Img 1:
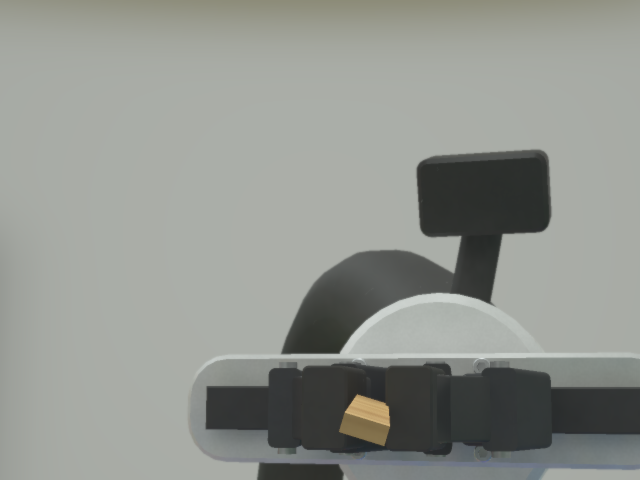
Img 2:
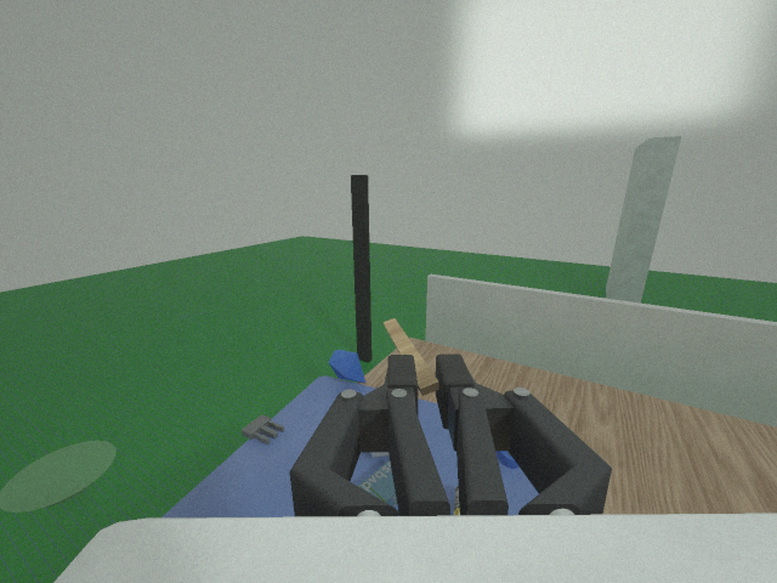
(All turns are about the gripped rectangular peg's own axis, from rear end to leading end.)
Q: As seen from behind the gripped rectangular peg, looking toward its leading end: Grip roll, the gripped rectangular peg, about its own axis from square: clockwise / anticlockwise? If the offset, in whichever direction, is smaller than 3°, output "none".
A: Anticlockwise
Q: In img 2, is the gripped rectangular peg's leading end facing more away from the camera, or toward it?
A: Away
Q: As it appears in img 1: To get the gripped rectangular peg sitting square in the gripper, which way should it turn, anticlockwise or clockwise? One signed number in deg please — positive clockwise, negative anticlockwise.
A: -17
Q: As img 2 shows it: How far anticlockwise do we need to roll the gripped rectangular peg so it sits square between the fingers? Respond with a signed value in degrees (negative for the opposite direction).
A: -17
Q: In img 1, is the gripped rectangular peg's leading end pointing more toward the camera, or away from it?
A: Toward
